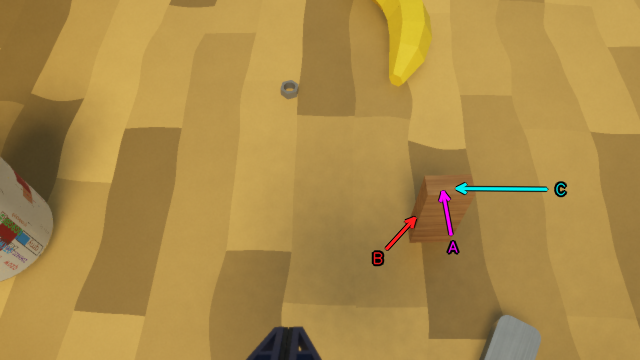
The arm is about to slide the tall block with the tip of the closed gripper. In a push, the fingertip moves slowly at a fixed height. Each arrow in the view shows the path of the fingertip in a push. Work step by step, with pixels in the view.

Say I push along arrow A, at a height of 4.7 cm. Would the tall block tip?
Center of mass: (438, 211)
Path: (450, 234) to (443, 192)
The push is 4.7 cm up, and the edge of the base is 0.6 cm past the center of mass.
Tipping takes table friction over about 0.1, and most tables have more.
Answer: Yes
